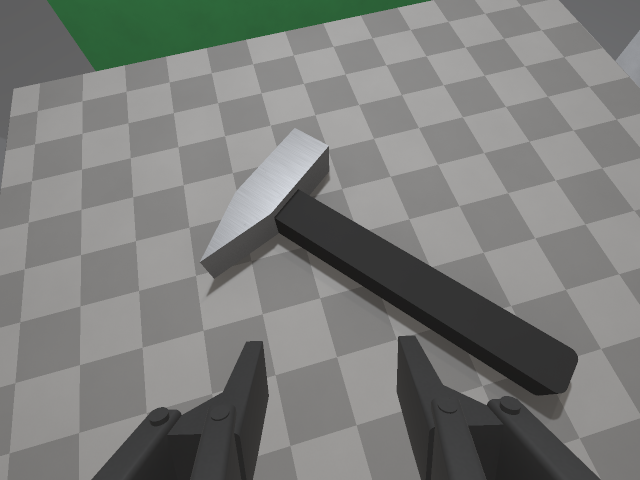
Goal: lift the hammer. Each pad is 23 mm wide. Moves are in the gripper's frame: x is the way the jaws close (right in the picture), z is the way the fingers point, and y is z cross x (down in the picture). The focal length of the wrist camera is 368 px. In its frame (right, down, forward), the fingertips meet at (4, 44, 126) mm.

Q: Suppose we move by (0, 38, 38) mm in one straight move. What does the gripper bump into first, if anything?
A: Nothing

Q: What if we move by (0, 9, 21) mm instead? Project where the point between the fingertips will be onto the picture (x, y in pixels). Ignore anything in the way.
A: (330, 350)

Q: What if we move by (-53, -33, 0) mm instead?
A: (161, 286)

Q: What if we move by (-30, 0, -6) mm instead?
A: (240, 382)

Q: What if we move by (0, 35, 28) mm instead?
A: (332, 390)

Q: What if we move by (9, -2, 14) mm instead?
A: (353, 339)

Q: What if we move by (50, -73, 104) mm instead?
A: (414, 125)

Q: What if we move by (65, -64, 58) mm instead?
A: (474, 151)

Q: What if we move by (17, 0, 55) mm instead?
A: (363, 291)
